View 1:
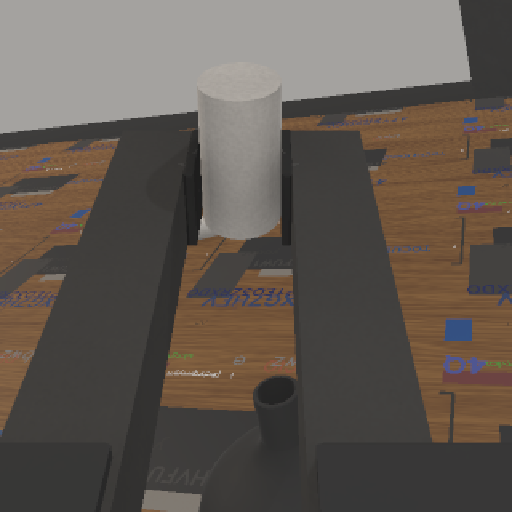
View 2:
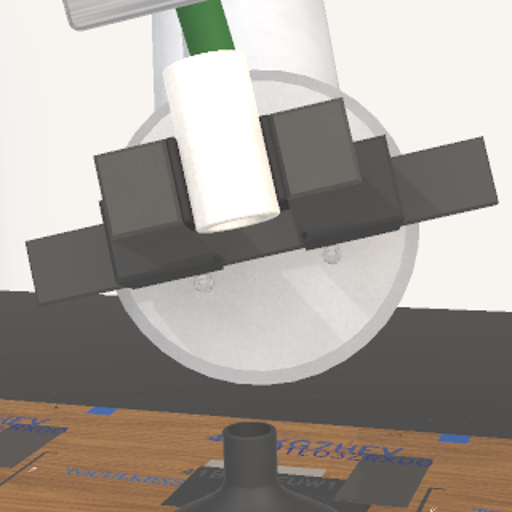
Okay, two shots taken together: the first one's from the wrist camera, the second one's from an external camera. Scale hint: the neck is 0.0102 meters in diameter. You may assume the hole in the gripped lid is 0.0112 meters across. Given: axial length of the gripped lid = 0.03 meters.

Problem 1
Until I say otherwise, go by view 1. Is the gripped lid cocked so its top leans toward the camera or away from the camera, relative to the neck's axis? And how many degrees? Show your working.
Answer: If it were straight, the gripped lid would be seen about 68° from end-on
It's seen about 52° from end-on
Its top leans 68 - 52 = 16° toward the camera, so its lower end points away from the camera
Answer: 16° toward
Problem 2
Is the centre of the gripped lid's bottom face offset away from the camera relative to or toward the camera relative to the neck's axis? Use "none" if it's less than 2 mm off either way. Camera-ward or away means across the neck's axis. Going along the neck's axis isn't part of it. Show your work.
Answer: View 1: lower end at [242, 214], neck at [275, 390]
View 2: lower end at [238, 223], neck at [249, 429]
Let g be the gap along the axis, d the offset away from view 1's camera, and s the offset to the right in view 1
s ≈ 0.6 mm
In view 1 it looks 32.1 mm out along the axis: 0.82 g + 0.58 d = 32.1
In view 2 it looks 37.6 mm out along the axis: 0.95 g - 0.32 d - 0.04 s = 37.6
Solving: g = 39.5 mm, d = -0.4 mm
Answer: none
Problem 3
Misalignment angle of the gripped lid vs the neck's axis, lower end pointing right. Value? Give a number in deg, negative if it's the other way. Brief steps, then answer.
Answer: Lower end at [242, 214]
30 mm back along its center line: [239, 82]
If it were straight, that would be at [212, 71]
The difference has a component of 23.1 px right
At about 5.23 px/mm, that's 23.1 / 5.23 = 4.4 mm
Its top leans asin(4.4 / 30) = 8° that way, so its lower end points left
Answer: -8
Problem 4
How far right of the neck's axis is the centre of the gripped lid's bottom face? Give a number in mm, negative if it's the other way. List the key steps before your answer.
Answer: Lower end at [242, 214], neck at [275, 390]
Gap along the axis ≈ 39.6 mm
Pushed straight on, it lands at [278, 390]
Its miss has a component of 2.9 px right
Scale that way ≈ 4.77 px/mm
Offset = 2.9 / 4.77 = 0.6 mm
Answer: +0.6
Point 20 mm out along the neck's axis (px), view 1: [257, 303]
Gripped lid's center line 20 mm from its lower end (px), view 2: [215, 118]
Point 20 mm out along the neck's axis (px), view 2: [245, 327]
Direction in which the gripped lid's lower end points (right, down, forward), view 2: [0.21, 0.97, -0.09]
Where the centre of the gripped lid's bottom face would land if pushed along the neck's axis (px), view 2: [246, 429]
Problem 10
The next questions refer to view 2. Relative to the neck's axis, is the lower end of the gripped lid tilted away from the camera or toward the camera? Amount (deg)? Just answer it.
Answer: 16° toward
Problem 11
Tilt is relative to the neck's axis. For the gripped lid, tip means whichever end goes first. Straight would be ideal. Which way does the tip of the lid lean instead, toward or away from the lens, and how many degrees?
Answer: Toward the lens, 16°
